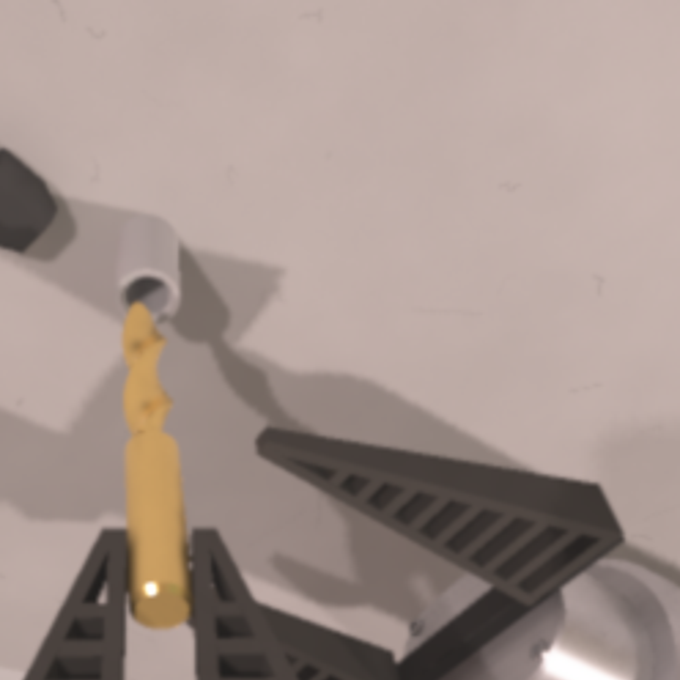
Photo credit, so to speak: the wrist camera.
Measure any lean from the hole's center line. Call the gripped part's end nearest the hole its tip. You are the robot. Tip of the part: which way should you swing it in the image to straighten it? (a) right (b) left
a

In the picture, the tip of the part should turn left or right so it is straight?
right

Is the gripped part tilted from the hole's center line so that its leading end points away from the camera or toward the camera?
away

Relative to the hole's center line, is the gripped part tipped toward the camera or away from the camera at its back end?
toward

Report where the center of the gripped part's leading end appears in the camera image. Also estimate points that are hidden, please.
[143, 321]

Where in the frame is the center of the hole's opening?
[147, 298]

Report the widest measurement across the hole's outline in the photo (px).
44 px

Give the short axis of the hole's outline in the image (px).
38 px

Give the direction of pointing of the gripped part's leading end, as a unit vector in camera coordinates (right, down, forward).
[-0.07, -0.64, 0.77]

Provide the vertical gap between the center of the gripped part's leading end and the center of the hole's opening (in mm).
10.4 mm

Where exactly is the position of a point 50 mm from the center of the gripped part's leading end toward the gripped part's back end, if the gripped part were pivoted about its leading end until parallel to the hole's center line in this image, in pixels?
[141, 470]

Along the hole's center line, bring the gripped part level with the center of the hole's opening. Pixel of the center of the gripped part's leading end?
[143, 296]

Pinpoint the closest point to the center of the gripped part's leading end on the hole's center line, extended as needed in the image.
[147, 323]
